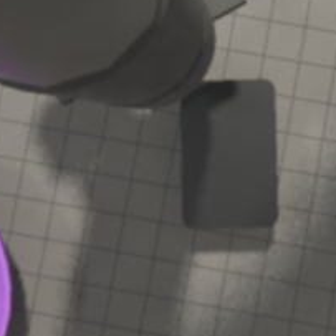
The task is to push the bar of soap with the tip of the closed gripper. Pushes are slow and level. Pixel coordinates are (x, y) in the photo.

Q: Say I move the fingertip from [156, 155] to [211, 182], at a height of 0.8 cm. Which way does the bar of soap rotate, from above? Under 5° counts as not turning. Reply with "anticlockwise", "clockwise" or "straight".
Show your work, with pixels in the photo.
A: In the photo, it goes mostly right.
The center of mass is at [230, 152].
The push's line passes below the center of mass.
Pushing right, below the center of mass, turns it counterclockwise.
Answer: anticlockwise
